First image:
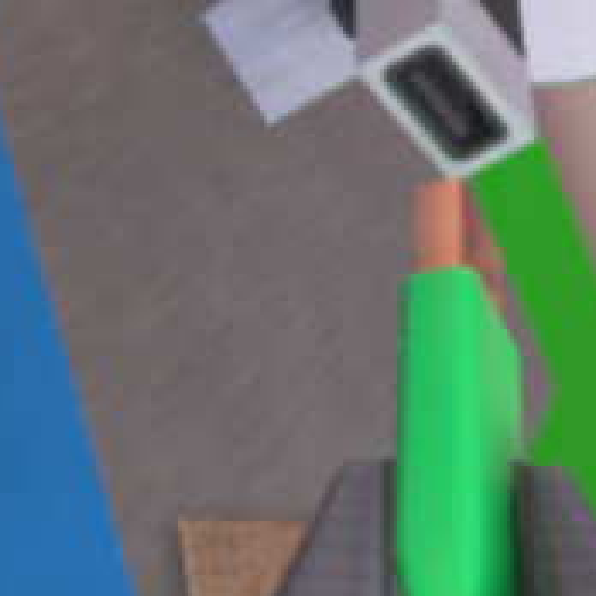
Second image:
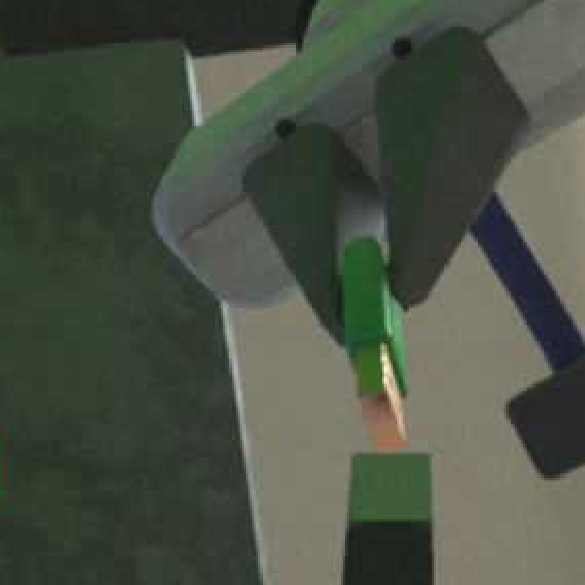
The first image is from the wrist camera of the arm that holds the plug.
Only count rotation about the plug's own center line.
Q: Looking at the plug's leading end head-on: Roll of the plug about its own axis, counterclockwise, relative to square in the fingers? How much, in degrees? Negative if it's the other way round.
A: -21
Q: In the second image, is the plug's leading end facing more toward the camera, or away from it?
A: Toward
